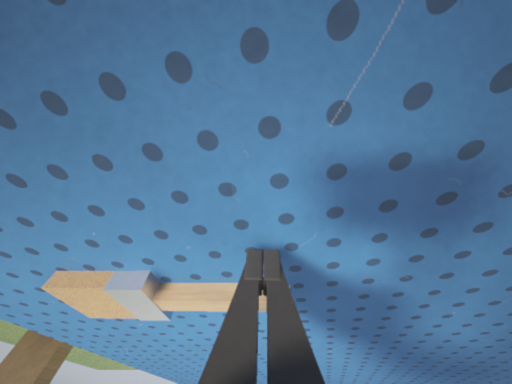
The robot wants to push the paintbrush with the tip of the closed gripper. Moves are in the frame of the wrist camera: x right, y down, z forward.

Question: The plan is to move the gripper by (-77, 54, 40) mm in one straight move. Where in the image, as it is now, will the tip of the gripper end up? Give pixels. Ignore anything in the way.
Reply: (161, 310)

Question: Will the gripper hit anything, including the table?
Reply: Yes.
